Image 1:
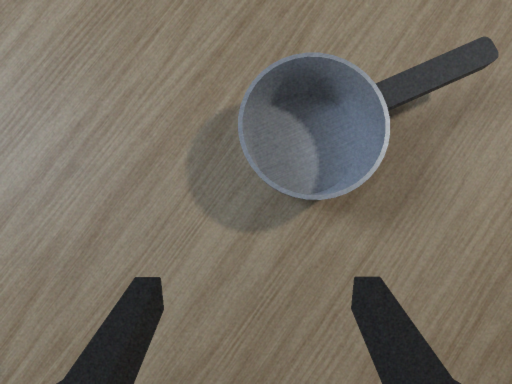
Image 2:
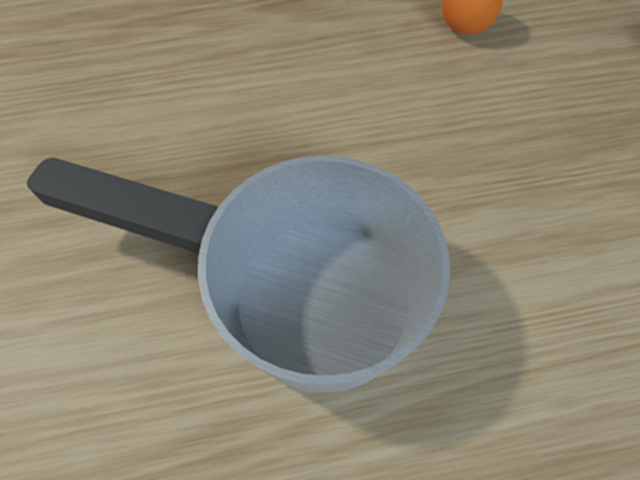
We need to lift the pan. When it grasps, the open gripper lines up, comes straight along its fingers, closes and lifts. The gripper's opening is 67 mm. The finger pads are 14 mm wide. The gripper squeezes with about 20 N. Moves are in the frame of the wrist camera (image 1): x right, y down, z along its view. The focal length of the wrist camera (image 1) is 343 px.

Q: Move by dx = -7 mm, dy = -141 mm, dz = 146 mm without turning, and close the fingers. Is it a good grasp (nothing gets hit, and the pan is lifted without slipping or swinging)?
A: No.

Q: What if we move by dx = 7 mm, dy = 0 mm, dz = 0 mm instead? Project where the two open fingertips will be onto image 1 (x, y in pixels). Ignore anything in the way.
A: [181, 294] and [371, 293]

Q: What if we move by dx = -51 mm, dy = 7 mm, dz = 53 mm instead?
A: [90, 276] and [221, 276]

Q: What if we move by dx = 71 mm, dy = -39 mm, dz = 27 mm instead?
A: [344, 184] and [499, 184]

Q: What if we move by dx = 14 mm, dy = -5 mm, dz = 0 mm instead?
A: [201, 281] and [391, 280]

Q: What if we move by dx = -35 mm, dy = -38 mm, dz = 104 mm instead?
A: [152, 188] and [254, 188]

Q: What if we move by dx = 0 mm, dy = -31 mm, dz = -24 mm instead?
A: [140, 210] and [375, 209]

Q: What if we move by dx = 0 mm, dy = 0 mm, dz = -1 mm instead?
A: [161, 295] and [353, 294]
